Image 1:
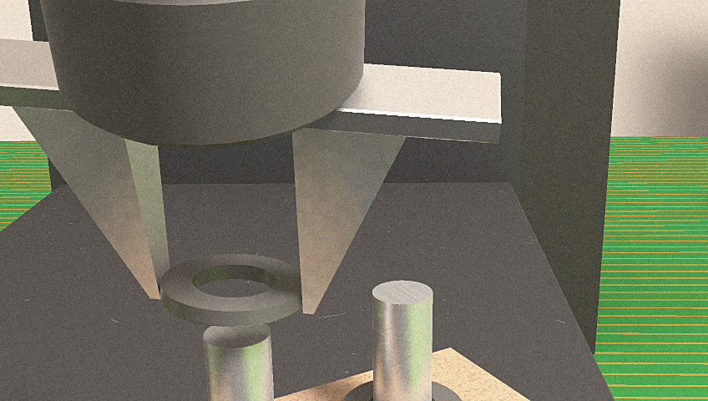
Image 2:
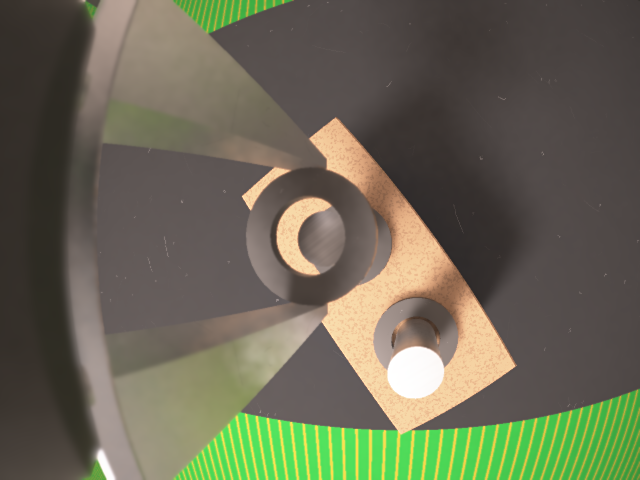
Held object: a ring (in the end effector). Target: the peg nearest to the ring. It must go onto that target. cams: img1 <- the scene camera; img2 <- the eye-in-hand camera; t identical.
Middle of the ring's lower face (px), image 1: (234, 295)
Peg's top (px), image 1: (237, 332)
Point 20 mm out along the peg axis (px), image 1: (232, 266)
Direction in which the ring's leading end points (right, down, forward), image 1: [-0.05, 0.95, 0.30]
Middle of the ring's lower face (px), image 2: (311, 236)
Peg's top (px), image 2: (323, 238)
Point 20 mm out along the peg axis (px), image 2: (301, 234)
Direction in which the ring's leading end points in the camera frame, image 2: [0.32, -0.02, 0.95]
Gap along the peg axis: 11.6 mm
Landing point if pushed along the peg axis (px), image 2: (322, 238)
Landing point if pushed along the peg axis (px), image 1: (236, 333)
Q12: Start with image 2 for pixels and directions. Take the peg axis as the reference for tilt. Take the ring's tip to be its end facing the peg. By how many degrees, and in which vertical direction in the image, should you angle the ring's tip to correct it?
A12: 3.8° down
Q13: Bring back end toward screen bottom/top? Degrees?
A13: Toward screen top, 3.8°
